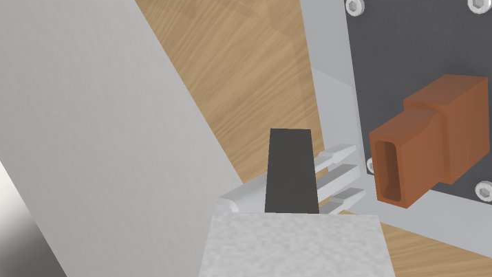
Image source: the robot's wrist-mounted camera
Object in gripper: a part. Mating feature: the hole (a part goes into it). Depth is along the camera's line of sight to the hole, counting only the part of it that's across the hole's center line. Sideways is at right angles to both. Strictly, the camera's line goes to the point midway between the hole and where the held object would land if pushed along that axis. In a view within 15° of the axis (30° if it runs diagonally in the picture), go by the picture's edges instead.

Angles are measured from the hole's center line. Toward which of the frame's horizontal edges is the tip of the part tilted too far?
Toward the bottom edge

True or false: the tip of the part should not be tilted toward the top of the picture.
False

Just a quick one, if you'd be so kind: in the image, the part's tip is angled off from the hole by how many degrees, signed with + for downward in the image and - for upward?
+2.1°

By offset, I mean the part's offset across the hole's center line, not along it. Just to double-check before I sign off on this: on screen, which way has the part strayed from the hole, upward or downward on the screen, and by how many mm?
Upward, 5.8 mm

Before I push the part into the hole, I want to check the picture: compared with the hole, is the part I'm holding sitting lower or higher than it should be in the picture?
higher

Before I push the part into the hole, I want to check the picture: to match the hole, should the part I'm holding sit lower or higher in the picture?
lower

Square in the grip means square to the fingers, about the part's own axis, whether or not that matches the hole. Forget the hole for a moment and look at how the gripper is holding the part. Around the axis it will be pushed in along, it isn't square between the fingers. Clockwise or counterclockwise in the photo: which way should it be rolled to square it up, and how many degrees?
clockwise, 18.0 degrees

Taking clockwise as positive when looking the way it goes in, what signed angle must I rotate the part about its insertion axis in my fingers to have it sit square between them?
18.0°

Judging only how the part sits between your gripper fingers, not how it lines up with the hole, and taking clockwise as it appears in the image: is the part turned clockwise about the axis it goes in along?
No

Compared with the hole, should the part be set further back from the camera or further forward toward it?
Further forward

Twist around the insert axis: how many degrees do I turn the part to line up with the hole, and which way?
7.7°, clockwise
